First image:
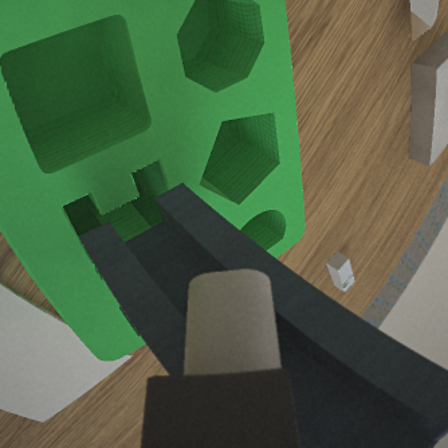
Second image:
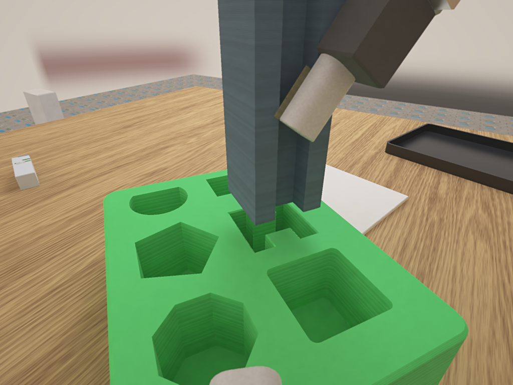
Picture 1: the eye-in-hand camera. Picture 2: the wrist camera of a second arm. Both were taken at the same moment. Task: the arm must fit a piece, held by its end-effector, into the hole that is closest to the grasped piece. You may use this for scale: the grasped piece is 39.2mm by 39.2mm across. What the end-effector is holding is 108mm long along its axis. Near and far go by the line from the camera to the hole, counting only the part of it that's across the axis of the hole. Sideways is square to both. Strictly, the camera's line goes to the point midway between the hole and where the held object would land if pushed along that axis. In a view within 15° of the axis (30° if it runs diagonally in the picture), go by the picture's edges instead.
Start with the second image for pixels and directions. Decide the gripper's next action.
It's lined up and straight, so guide it straight in.
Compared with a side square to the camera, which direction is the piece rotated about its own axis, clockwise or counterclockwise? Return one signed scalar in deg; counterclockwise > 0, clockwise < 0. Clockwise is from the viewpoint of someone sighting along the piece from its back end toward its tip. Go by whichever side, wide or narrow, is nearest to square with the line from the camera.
+28
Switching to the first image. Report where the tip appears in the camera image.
(147, 246)
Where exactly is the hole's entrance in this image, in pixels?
(128, 223)
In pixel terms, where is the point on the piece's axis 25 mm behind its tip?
(184, 290)
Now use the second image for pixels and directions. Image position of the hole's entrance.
(271, 222)
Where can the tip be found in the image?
(272, 199)
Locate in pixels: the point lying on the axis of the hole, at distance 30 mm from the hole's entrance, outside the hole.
(272, 178)
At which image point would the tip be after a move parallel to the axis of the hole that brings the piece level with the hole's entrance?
(271, 222)
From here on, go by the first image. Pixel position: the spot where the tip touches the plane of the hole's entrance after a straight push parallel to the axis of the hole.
(128, 223)
